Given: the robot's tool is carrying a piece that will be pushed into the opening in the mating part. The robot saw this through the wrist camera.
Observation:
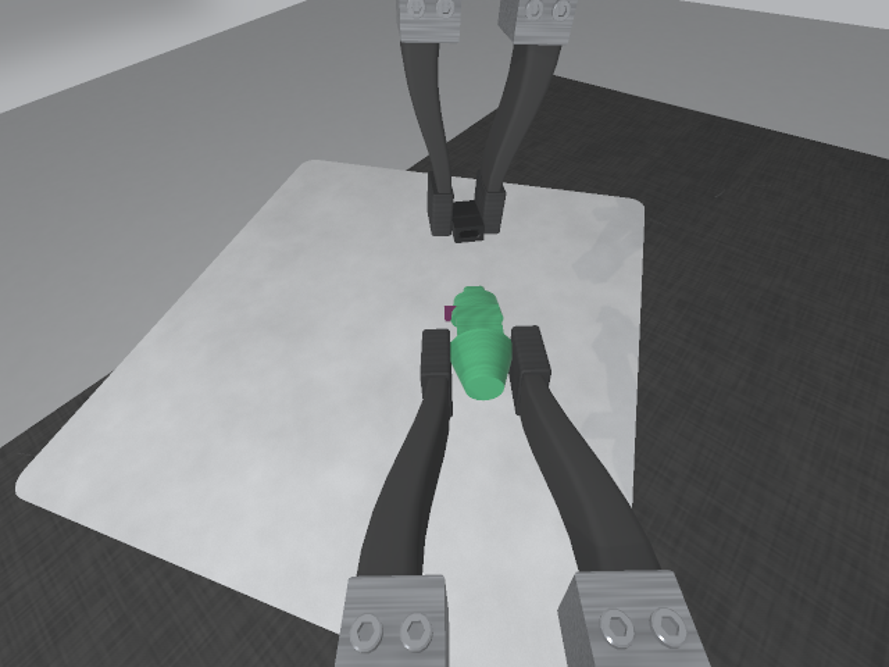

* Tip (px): [473, 289]
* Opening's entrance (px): [469, 234]
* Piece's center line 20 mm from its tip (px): [477, 322]
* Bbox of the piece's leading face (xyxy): [463, 285, 483, 292]
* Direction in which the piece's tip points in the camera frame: [-0.01, -0.66, 0.75]
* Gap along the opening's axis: 23 mm
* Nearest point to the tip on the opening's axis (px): [480, 267]
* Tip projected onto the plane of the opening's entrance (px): [463, 255]
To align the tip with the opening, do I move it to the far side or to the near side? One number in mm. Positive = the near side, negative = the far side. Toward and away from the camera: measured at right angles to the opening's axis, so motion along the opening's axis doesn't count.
9
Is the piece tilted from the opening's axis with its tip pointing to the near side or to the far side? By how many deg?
Far side, 5°
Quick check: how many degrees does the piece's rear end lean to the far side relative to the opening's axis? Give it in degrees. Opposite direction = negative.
-5
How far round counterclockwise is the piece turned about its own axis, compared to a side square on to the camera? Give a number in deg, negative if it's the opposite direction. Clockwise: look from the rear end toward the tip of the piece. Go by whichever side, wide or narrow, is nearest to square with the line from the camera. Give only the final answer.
-5
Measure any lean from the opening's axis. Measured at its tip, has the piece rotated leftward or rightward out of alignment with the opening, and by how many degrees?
Rightward, 6°
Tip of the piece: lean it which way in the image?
Left
